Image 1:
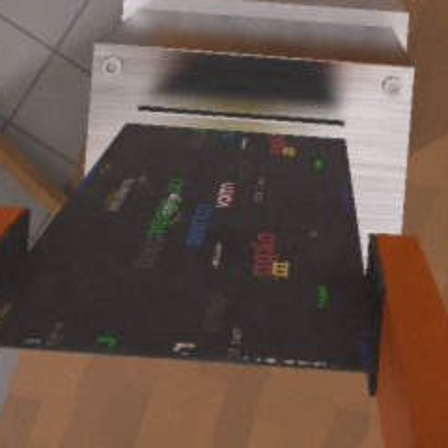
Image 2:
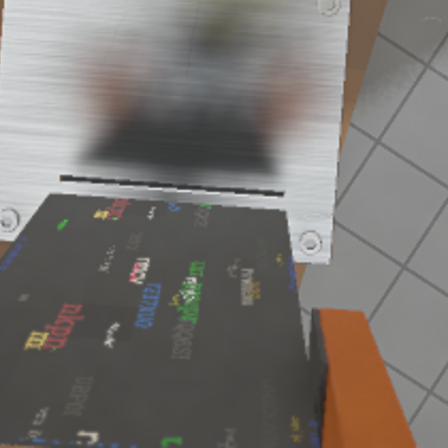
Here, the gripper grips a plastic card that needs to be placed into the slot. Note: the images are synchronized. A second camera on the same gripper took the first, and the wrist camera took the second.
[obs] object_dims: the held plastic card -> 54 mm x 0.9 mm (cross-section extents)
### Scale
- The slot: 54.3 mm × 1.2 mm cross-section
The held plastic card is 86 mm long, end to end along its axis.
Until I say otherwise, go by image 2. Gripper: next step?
It's lined up and straight, so guide it straight in.
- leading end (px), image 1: [236, 132]
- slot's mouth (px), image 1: [240, 116]
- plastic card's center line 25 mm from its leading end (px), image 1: [224, 172]
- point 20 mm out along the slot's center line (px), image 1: [232, 143]
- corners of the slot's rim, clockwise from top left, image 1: [141, 106], [339, 121], [339, 126], [140, 111]
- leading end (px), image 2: [168, 203]
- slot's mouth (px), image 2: [172, 187]
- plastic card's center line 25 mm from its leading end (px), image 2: [155, 246]
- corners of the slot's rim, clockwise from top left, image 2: [65, 176], [280, 192], [279, 197], [65, 181]
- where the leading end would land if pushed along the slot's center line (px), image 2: [173, 186]
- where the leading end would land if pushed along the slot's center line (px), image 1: [240, 116]
